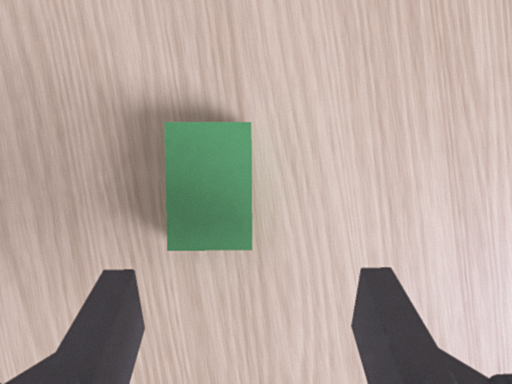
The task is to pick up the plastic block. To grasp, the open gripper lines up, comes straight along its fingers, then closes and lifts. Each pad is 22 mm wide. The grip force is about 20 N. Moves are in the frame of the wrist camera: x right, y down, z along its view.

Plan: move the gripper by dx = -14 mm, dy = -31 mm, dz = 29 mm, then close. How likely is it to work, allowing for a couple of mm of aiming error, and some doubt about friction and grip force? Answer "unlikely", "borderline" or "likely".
borderline
